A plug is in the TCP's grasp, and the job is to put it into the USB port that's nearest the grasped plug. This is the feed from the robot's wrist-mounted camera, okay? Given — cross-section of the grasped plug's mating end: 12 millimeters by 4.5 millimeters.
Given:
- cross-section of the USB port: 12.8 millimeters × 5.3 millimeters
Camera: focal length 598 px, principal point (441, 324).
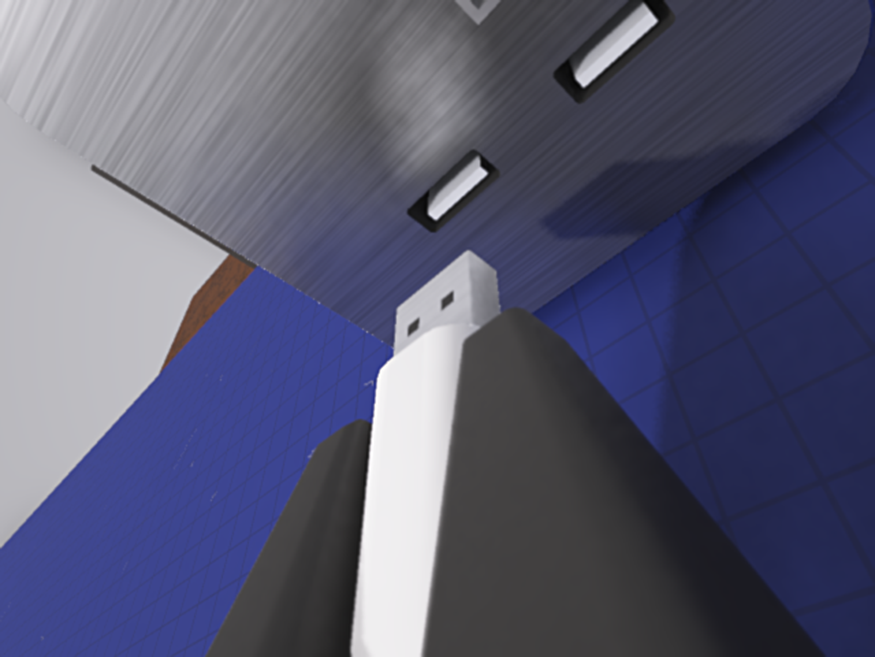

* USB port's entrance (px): (452, 193)
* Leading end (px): (445, 289)
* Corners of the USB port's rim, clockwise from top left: (404, 212), (473, 147), (502, 173), (433, 234)
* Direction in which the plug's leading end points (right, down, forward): [0.00, -0.70, 0.71]
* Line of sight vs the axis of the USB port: 32 degrees
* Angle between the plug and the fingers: 0 degrees
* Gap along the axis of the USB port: 14.9 mm
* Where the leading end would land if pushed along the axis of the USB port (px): (444, 215)
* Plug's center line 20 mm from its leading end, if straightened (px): (446, 435)

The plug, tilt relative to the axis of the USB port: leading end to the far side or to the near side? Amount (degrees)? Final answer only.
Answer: 0 degrees

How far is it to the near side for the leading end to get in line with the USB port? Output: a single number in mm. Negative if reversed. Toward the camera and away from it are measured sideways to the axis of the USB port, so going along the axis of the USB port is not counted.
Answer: 3.3

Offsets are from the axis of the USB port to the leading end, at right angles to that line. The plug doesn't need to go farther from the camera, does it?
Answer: No, it doesn't.

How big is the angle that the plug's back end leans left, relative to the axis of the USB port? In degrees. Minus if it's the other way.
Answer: 0

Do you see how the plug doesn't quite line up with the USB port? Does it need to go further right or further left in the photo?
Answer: It needs to go further right.

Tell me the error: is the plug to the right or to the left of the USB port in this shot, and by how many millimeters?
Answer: To the left, 1.0 millimeters
